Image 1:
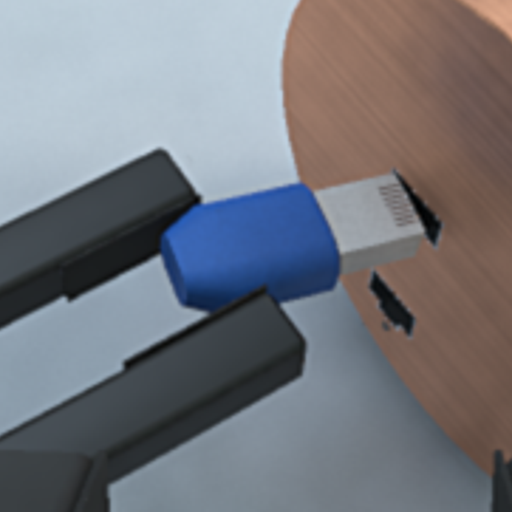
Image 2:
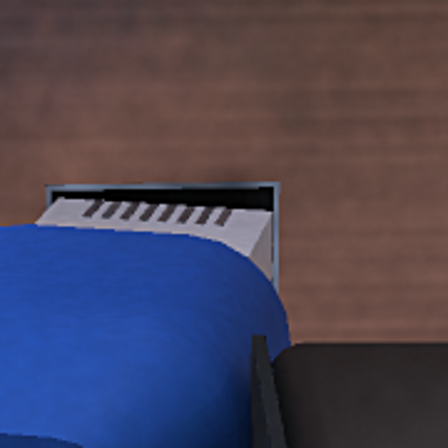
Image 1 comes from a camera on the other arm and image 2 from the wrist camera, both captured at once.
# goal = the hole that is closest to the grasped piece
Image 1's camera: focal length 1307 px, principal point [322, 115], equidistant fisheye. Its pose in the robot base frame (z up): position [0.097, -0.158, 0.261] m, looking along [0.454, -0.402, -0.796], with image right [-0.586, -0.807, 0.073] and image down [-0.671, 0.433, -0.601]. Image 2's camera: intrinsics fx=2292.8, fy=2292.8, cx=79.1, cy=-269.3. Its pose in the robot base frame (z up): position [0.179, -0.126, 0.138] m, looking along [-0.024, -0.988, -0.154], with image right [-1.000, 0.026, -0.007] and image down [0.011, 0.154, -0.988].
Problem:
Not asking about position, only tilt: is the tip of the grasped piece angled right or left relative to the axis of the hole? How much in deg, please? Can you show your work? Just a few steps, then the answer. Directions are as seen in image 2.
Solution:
Tip at [164, 264]
20 mm back along its center line: [87, 379]
If it were straight, that would be at [192, 435]
The difference has a component of 94.4 px left
At about 22.24 px/mm, that's 94.4 / 22.24 = 4.2 mm
Its back end leans asin(4.2 / 20) = 12° that way, so its tip points right
Answer: right, 12 degrees

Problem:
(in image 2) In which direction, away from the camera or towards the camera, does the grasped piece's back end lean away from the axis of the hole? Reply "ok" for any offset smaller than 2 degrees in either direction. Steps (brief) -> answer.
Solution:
Tip at [164, 264]
20 mm back along its center line: [87, 379]
If it were straight, that would be at [192, 435]
The difference has a component of 65.1 px towards the camera
At about 20.95 px/mm, that's 65.1 / 20.95 = 3.1 mm
Its back end leans asin(3.1 / 20) = 9° that way, so its tip points away from the camera
Answer: towards

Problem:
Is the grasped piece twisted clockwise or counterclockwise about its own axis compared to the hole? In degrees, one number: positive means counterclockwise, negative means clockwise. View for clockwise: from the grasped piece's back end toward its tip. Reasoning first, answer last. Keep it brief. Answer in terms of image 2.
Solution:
Across its tip, its midline runs from [58, 257] to [272, 272]
Matched to the hole, that would run from [58, 258] to [272, 271]
So it's rolled about 0°
Answer: 0

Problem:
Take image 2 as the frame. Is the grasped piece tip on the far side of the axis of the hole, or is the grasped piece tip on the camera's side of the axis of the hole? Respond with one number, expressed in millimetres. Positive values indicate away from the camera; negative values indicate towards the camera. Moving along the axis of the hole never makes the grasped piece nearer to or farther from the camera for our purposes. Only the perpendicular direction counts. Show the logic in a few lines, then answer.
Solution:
Image 2: tip at [164, 264], hole at [162, 250]
Image 1: tip at [405, 214], hole at [414, 208]
Let g be the gap along the axis, d the offset away from image 2's camera, and s the offset to the right in image 2
s ≈ 0.0 mm
In image 2 it looks 0.8 mm out along the axis: 0.37 g + 0.93 d = 0.8
In image 1 it looks 1.7 mm out along the axis: 0.9 g + 0.36 d - 0.23 s = 1.7
Solving: g = 1.8 mm, d = 0.1 mm
Answer: 0.1
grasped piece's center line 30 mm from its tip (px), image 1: [225, 258]
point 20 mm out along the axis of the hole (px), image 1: [311, 269]
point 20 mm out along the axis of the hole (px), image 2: [189, 415]
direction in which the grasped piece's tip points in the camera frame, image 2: [0.21, -0.03, 0.98]
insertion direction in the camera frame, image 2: [-0.03, -0.15, 0.99]
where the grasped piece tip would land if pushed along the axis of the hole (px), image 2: [162, 251]
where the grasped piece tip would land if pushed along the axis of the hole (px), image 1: [414, 208]
